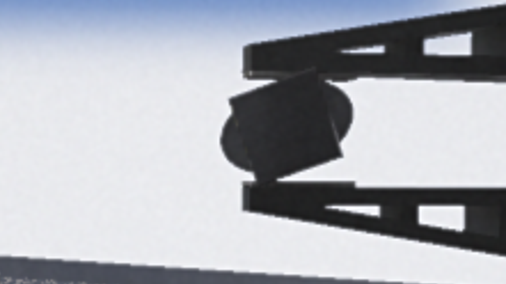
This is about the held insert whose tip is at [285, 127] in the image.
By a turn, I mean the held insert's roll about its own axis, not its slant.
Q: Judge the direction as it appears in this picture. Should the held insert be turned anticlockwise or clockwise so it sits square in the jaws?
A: clockwise
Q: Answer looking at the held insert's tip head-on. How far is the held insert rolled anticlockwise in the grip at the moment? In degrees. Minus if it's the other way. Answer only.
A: 19
